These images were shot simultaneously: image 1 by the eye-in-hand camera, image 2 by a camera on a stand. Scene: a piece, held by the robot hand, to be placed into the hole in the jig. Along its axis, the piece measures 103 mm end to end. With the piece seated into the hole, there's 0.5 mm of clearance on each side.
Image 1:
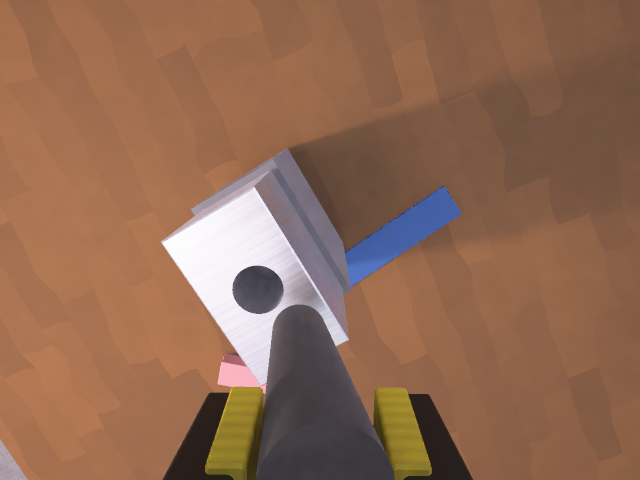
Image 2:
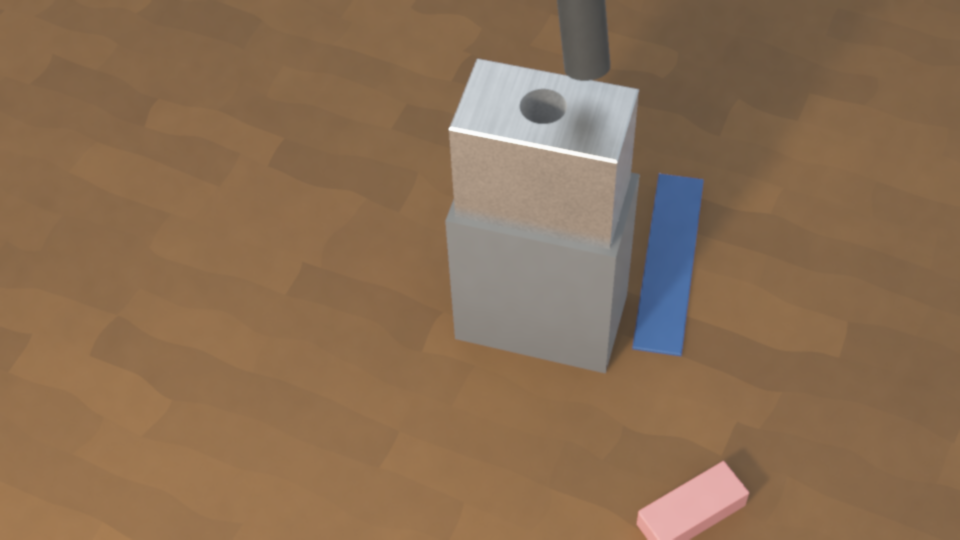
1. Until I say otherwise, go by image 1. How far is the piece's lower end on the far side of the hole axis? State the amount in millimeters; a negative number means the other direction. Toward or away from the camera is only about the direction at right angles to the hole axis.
5

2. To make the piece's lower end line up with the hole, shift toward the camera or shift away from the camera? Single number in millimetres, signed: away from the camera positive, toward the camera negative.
-5

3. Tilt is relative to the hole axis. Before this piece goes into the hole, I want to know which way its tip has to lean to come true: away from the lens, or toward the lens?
Toward the lens

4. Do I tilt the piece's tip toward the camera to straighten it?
Yes.

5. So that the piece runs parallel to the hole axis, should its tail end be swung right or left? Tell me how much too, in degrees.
left, 1.5°

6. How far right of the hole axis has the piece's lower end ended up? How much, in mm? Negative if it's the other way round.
18

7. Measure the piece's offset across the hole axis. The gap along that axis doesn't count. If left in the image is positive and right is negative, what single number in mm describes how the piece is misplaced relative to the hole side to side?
-18 mm
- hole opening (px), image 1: (258, 290)
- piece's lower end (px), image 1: (299, 331)
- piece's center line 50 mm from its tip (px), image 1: (306, 373)
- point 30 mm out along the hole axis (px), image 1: (245, 322)
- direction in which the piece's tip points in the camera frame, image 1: [-0.08, -0.01, 1.00]
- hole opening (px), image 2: (543, 106)
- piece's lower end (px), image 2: (587, 67)
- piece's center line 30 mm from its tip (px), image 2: (581, 4)
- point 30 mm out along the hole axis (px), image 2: (543, 56)
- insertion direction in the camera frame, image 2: [0.03, 0.58, 0.82]
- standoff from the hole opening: 17 mm
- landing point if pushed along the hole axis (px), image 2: (586, 96)
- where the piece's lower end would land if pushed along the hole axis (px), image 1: (301, 311)

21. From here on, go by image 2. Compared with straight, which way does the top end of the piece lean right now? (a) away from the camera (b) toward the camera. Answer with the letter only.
a

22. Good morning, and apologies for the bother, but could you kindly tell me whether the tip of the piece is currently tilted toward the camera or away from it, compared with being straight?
Toward
